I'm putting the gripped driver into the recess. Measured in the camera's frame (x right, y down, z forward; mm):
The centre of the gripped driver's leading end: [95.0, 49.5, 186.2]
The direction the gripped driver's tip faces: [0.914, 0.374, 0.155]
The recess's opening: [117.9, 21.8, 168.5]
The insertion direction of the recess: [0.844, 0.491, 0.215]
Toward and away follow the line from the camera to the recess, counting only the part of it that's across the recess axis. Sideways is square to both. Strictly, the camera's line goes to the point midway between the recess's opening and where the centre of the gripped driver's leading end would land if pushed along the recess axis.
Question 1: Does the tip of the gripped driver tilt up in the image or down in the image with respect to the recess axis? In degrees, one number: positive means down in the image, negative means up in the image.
-8
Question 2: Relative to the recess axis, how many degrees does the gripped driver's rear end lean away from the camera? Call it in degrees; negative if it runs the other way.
2
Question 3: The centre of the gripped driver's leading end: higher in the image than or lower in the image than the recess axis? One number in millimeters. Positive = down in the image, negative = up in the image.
38
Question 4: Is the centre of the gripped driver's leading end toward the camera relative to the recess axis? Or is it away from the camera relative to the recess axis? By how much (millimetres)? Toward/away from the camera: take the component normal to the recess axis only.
13 mm away
